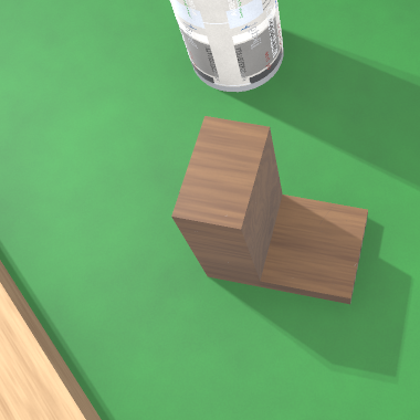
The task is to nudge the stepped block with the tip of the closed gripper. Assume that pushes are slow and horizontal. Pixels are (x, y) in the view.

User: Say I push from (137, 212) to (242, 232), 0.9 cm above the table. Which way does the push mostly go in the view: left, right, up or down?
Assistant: right

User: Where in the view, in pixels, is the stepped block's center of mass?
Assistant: (250, 215)

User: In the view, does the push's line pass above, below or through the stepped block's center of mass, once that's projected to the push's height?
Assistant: Through it

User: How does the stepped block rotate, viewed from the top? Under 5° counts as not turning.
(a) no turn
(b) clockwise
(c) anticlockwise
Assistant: a
